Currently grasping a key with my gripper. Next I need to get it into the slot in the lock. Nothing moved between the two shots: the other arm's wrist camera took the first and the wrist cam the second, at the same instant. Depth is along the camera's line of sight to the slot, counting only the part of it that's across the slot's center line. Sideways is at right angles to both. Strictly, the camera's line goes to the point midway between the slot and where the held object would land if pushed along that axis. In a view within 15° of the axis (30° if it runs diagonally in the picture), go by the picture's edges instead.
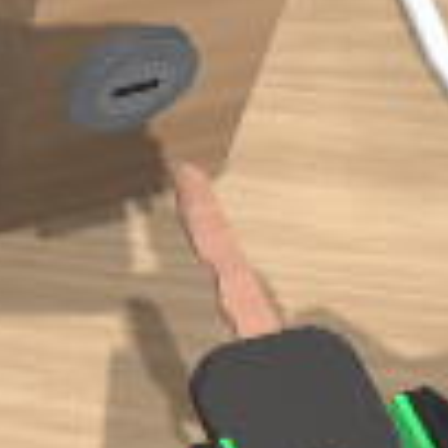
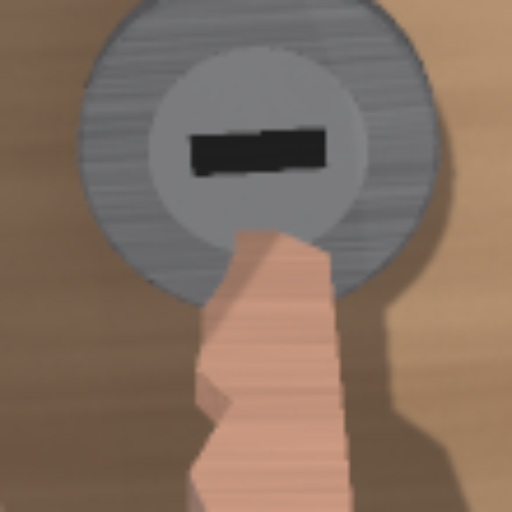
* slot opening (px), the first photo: [135, 88]
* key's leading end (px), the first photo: [172, 164]
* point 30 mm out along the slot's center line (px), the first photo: [208, 233]
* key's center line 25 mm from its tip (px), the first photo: [235, 294]
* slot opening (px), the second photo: [258, 152]
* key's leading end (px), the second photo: [256, 248]
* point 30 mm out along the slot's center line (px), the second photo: [262, 350]
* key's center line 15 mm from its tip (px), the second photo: [259, 371]
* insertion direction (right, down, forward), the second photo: [0.00, -0.20, 0.98]
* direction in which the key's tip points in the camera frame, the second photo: [0.00, -0.25, 0.97]
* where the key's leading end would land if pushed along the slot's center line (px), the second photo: [255, 152]
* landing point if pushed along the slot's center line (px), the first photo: [134, 88]
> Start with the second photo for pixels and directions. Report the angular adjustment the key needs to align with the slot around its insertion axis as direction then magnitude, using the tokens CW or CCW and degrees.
CCW 4
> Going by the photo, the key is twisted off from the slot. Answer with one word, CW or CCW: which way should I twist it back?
CCW
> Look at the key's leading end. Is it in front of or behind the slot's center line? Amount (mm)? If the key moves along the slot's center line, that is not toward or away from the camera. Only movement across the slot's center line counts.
0.0 mm
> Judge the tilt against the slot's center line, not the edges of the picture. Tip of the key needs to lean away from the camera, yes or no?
Yes
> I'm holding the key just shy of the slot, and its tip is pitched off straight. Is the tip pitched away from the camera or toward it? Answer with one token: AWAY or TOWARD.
TOWARD
